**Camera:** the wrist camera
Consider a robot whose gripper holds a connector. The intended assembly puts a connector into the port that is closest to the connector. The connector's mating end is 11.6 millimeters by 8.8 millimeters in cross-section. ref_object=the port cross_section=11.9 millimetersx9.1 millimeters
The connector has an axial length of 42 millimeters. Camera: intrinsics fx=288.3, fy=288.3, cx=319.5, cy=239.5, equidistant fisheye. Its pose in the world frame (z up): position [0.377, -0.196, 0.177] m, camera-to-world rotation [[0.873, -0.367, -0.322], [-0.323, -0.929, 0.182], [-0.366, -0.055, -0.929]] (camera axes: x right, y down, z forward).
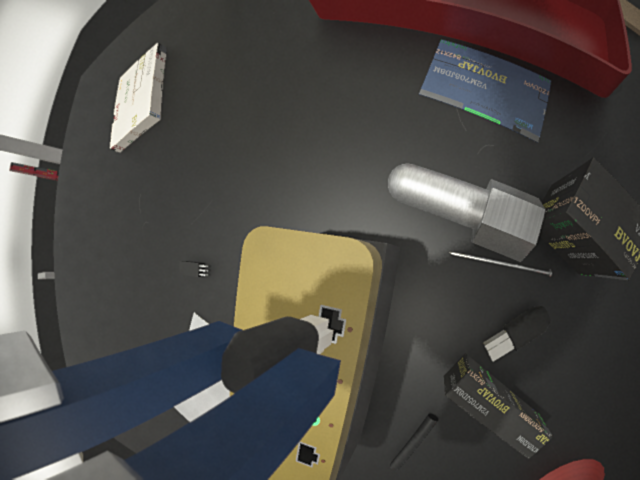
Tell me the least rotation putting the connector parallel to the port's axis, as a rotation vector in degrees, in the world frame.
[1, 2, 0]
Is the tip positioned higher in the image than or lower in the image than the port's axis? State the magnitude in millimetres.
Lower, 0.9 mm
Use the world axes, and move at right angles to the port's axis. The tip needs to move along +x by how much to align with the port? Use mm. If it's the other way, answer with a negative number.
0.6
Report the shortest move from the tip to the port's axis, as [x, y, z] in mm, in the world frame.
[0.6, 0.8, 0.0]
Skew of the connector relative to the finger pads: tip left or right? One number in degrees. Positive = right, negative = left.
3
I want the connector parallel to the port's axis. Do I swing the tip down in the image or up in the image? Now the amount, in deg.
0°
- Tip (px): (317, 333)
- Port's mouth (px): (328, 324)
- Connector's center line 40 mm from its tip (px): (242, 371)
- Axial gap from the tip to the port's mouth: 10.0 mm
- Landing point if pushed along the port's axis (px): (327, 326)
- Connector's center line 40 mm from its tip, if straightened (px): (249, 374)
